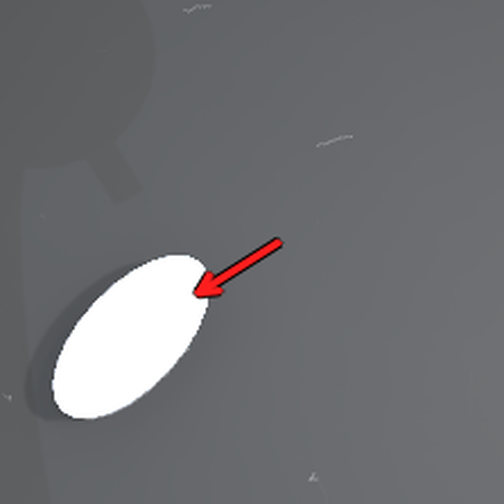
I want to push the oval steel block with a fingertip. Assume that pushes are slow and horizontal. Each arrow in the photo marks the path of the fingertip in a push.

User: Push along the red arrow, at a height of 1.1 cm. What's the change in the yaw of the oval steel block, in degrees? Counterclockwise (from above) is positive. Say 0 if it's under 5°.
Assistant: 0
